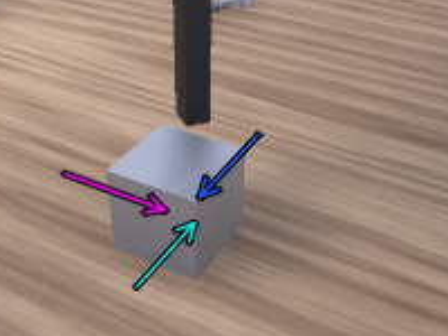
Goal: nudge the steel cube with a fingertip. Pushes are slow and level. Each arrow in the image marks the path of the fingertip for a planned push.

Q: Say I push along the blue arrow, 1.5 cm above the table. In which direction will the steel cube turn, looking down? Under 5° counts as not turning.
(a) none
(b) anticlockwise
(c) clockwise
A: c
